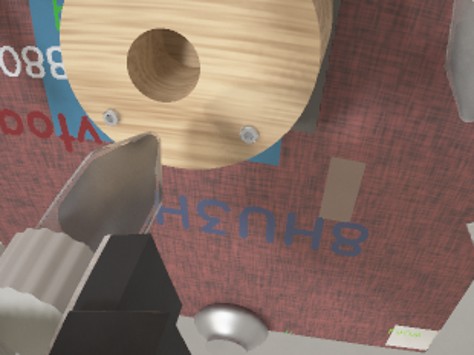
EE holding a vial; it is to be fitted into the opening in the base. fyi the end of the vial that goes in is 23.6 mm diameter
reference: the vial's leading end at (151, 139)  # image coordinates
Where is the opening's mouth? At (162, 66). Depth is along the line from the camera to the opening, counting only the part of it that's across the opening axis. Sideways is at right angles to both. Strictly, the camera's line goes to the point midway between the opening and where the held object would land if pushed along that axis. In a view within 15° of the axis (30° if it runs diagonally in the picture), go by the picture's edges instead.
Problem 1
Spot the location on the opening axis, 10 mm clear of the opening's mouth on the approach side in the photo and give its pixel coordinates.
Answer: (149, 79)

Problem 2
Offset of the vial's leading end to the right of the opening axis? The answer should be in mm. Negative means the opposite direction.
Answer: 11.9

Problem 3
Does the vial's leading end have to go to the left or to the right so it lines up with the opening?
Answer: left

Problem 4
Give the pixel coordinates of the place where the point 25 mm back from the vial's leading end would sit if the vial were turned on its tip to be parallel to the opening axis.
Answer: (116, 192)

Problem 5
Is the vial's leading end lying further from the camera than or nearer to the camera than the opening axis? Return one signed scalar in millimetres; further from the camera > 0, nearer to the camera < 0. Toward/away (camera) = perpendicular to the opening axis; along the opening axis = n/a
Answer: 8.2

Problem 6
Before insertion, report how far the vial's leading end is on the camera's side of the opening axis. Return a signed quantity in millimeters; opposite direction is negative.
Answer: -8.2

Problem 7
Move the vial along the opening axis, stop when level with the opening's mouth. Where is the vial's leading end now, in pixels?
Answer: (175, 107)

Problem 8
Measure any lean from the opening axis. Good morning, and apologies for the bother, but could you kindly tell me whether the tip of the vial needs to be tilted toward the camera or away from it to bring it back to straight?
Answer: Away

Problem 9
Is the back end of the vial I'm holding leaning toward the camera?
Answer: No.

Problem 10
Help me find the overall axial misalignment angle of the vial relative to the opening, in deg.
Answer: 3
